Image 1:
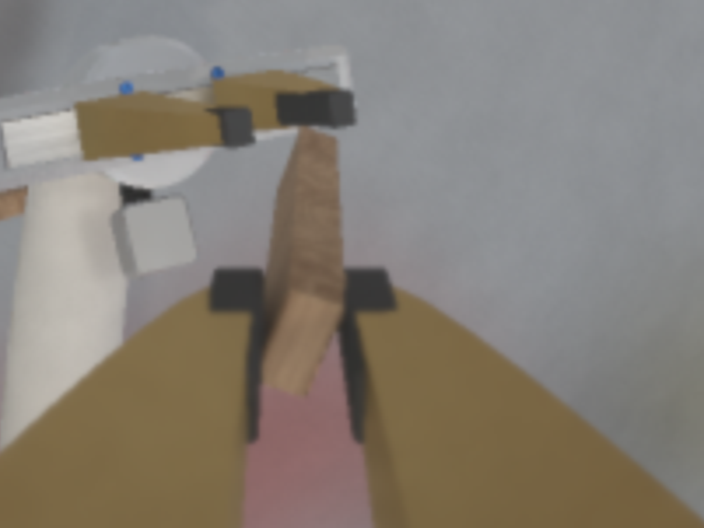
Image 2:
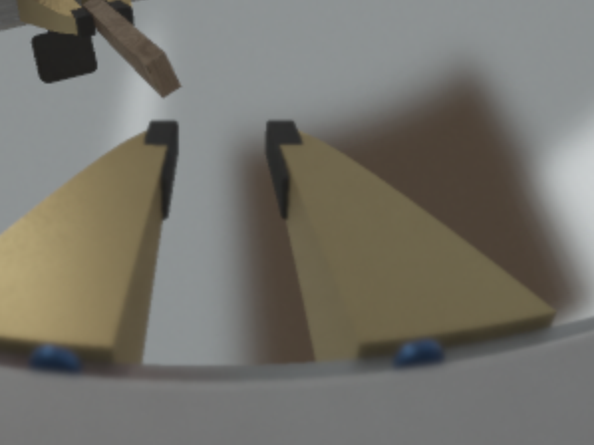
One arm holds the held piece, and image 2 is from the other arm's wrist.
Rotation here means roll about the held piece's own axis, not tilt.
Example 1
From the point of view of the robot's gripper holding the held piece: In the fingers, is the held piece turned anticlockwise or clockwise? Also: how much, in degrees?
clockwise, 19°

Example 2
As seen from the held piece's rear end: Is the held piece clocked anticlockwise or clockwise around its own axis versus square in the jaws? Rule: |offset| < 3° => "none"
clockwise

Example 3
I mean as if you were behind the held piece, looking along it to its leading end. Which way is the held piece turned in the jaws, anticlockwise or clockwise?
clockwise

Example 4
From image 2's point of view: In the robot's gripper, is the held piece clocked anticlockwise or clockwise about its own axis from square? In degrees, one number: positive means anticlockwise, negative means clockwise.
19
